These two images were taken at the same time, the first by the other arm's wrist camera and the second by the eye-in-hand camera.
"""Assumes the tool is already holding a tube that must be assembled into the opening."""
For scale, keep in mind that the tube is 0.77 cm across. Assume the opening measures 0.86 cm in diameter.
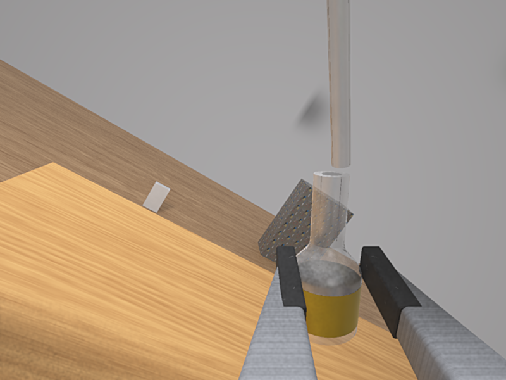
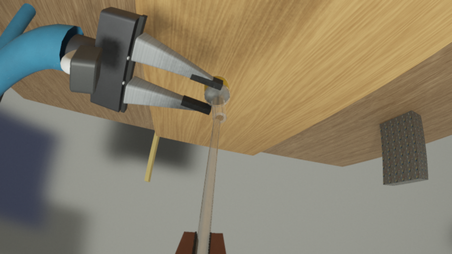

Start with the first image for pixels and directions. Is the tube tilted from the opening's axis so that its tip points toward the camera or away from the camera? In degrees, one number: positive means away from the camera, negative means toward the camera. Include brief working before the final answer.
If it were straight, the tube would be seen about 82° from end-on
It's seen about 71° from end-on
Its tail end leans 82 - 71 = 11° toward the camera, so its tip points away from the camera
Answer: 11
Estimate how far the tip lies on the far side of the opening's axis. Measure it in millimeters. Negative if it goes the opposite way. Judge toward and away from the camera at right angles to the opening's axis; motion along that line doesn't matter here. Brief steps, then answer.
The first image: tip at (341, 164), opening at (331, 173)
The second image: tip at (216, 122), opening at (219, 118)
Let g be the gap along the axis, d the offset away from the first image's camera, and s the offset to the right in the first image
s ≈ 3.6 mm
In the first image it looks 3.9 mm out along the axis: 0.99 g + 0.17 d = 3.9
In the second image it looks -3.5 mm across the axis (right is positive): 0.75 d - 0.66 s = -3.5
Solving: g = 4.2 mm, d = -1.5 mm
Answer: -1.5
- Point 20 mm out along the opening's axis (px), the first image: (334, 126)
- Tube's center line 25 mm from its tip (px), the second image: (215, 134)
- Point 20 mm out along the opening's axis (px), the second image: (220, 130)
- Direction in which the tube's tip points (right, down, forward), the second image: [0.02, -0.49, 0.87]
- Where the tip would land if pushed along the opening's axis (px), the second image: (216, 119)
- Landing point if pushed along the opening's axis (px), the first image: (340, 174)
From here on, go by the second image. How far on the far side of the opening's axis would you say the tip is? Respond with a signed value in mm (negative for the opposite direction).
1.8
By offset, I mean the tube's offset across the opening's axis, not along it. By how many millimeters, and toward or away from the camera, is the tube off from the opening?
1.8 mm away from the camera.
